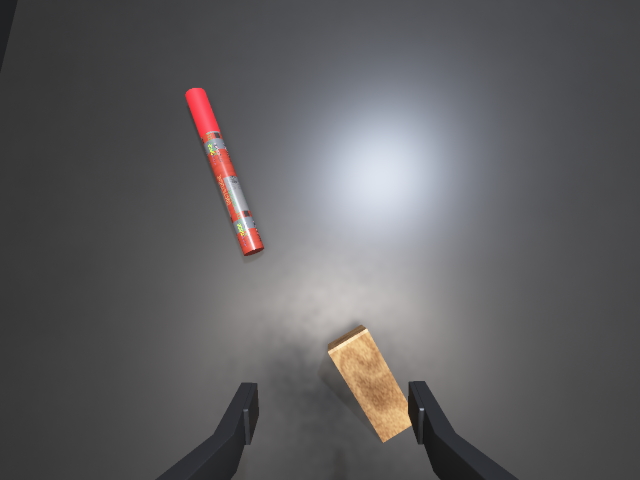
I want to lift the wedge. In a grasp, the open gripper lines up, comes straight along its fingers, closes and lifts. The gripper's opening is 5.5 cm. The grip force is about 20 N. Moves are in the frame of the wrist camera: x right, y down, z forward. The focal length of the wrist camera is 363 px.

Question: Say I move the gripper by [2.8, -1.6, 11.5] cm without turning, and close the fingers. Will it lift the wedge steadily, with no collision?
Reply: No.

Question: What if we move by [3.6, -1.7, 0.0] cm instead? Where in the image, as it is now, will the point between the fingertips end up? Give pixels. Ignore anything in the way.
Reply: [431, 352]

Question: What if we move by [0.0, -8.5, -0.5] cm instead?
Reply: [333, 164]
